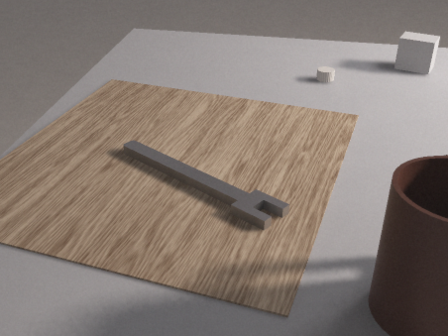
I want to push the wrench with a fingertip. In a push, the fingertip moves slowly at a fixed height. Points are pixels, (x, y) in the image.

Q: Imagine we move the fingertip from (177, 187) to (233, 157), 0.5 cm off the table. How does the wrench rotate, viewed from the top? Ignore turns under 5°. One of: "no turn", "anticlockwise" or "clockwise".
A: clockwise
